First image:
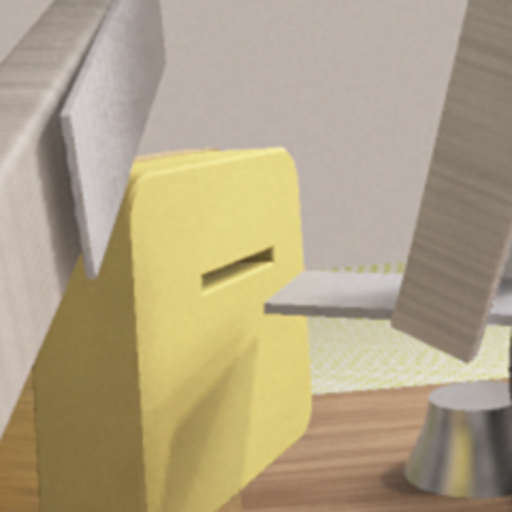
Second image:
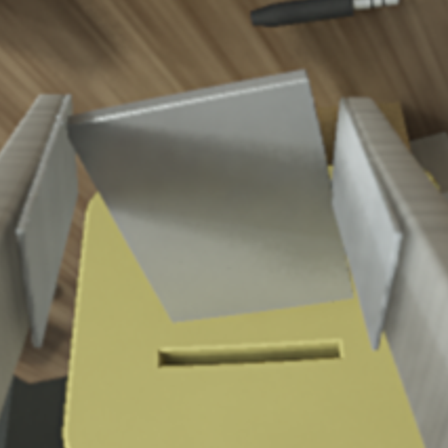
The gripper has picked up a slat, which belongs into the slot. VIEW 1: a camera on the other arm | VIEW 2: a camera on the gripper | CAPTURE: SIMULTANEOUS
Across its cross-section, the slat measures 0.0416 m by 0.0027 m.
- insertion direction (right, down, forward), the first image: [-0.94, 0.09, 0.34]
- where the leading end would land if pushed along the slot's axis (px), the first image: (236, 290)
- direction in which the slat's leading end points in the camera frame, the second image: [0.28, 0.66, 0.70]
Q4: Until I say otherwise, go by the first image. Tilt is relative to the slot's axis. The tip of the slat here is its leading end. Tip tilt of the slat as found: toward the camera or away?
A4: As found, the tip is tilted 10° toward the camera.
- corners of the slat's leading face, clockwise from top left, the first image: (263, 303), (303, 270), (303, 280), (263, 314)
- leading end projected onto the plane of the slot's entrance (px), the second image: (263, 333)
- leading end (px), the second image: (261, 306)
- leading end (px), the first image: (284, 290)
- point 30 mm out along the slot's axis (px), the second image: (242, 293)
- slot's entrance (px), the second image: (250, 353)
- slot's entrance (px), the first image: (240, 268)
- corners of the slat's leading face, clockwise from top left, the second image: (173, 313), (352, 288), (354, 298), (172, 323)
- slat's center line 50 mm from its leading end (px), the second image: (204, 158)
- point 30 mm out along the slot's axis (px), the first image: (345, 267)
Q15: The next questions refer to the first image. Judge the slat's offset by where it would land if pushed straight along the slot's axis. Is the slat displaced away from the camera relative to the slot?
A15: No
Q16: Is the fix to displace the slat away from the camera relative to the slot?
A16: Yes
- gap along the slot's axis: 14.0 mm
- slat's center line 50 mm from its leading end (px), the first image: (477, 299)
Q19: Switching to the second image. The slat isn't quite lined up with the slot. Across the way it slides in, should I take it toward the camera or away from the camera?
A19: toward
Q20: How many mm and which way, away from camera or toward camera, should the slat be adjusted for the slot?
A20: 4.9 mm toward the camera.
